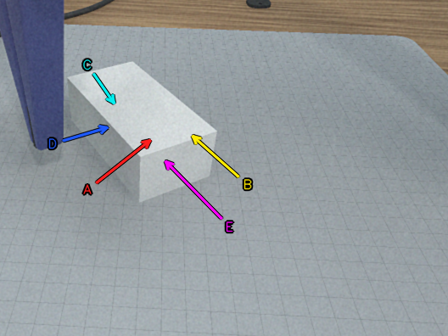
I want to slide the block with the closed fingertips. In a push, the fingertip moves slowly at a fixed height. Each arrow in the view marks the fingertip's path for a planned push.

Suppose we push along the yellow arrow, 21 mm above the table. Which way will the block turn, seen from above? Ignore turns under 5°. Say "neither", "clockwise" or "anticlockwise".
anticlockwise
